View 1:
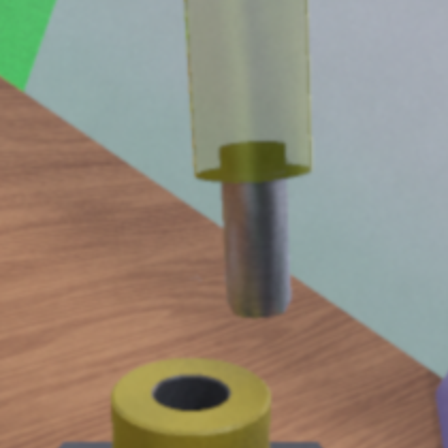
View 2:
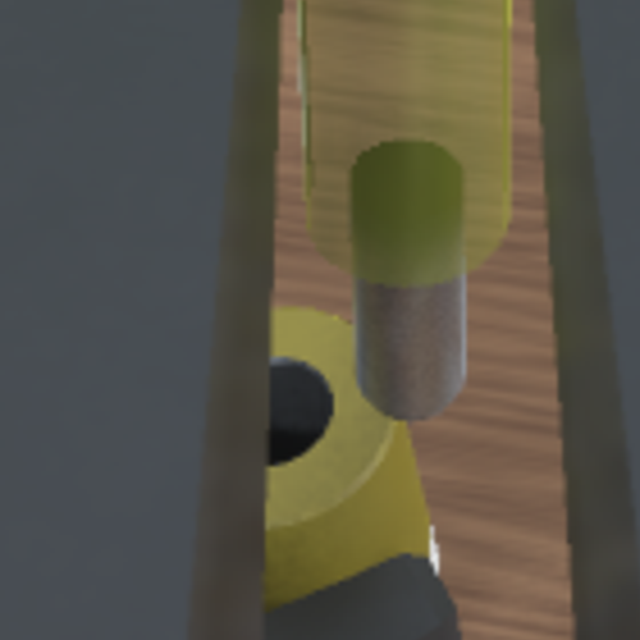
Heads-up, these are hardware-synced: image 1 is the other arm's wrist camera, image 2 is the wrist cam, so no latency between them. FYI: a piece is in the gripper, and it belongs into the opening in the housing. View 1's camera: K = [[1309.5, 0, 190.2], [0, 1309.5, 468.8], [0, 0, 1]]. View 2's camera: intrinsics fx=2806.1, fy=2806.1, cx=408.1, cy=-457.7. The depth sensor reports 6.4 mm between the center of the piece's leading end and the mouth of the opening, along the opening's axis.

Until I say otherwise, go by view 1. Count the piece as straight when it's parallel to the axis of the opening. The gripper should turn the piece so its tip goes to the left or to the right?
So the tip goes to the left.

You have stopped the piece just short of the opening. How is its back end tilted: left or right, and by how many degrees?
Left, 4°

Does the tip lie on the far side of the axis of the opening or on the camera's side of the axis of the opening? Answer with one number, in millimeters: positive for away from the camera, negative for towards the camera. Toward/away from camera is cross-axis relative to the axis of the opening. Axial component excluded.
8.6

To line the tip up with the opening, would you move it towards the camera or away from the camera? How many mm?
8.6 mm towards

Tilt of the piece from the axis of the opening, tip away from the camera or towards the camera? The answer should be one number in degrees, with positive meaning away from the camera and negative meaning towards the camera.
-10
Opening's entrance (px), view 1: (191,392)
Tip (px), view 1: (259,311)
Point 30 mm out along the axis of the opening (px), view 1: (192,136)
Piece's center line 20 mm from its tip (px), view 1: (251,138)
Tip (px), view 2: (410,387)
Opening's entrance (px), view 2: (270,411)
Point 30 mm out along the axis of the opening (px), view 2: (192,138)
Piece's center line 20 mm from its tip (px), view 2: (406,169)
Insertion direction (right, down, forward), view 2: [0.14, 0.78, 0.61]
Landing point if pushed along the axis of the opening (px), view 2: (423,441)
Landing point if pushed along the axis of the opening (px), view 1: (257,359)
